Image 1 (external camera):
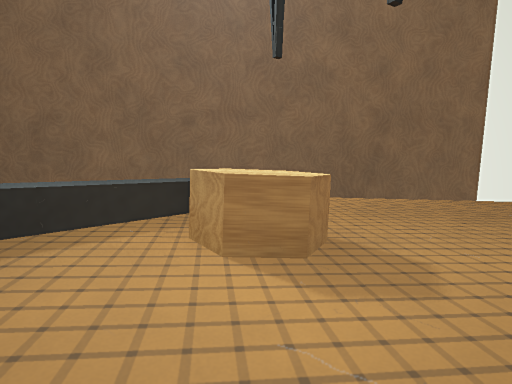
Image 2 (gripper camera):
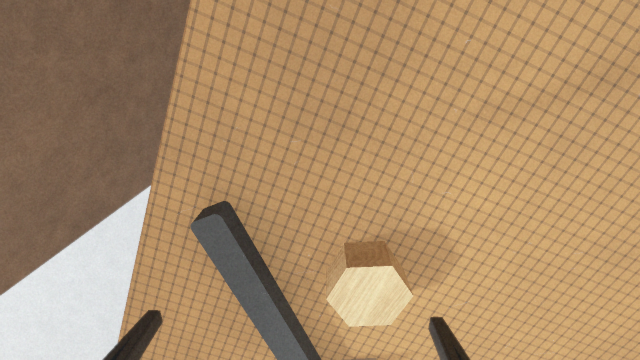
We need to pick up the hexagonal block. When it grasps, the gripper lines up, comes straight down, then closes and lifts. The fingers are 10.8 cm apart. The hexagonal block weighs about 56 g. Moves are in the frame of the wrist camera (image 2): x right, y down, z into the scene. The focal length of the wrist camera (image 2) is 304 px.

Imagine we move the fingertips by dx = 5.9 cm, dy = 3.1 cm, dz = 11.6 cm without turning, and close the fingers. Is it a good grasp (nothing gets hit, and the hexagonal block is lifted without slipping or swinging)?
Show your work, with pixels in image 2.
Open fingertips: [312, 289] and [450, 292]
Their height above the table: 2.5 cm
Way in: clear.
The fingers overlap it by 0.7 cm from their tips.
Width at the pads: 6.5 cm
Once gripped, the pads press on it about 10° from head-on.
Weight: about 56 g
Center of mass: [366, 283], 0.1 cm horizontally from the middle of where it's gripped
The pads can hold that.
Answer: Yes

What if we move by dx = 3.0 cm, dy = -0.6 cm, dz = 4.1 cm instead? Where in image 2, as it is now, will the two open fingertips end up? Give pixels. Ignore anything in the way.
[257, 270] and [458, 274]

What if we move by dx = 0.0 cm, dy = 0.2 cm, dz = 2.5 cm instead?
[188, 297] and [410, 303]
